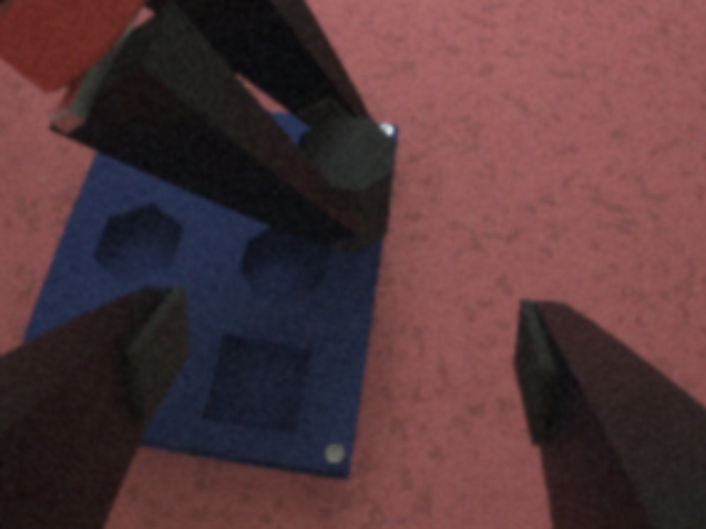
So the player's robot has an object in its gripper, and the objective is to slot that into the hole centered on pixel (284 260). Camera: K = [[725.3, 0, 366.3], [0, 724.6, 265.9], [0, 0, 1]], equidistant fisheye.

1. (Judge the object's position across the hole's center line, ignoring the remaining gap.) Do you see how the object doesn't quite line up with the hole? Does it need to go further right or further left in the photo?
It needs to go further left.
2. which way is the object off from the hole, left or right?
right
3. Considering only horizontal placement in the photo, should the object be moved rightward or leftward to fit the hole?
It should be moved leftward.
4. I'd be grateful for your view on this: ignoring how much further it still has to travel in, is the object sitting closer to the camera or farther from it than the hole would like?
farther
